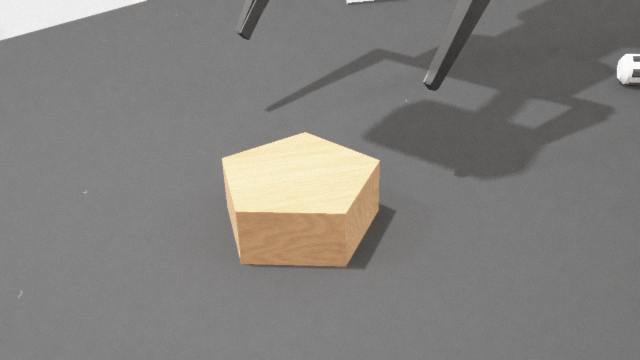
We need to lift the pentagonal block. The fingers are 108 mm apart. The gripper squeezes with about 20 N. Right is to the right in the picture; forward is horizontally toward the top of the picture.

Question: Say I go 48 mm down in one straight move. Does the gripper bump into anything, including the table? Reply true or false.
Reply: true
